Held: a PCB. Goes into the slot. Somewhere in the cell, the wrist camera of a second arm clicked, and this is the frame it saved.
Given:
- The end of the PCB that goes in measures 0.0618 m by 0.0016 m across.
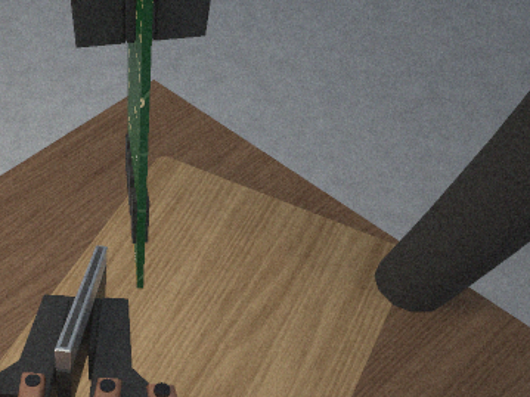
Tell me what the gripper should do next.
Swing the PCB's tail end 4° to the right and 2° away from the viewer, pivoting on its leading end. Roll it 9° clockwise, as seen from its tail end. Shift the PCB 14.3 mm to the left and 2.7 mm away from the viewer. Then push it straight in.
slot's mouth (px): (85, 288)
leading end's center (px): (134, 229)
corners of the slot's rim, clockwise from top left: (98, 247), (103, 247), (67, 346), (60, 345)
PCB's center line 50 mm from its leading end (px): (137, 7)
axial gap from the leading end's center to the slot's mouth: 22.4 mm
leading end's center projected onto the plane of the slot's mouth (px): (128, 294)
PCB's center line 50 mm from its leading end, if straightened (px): (152, 5)
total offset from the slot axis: 14.6 mm
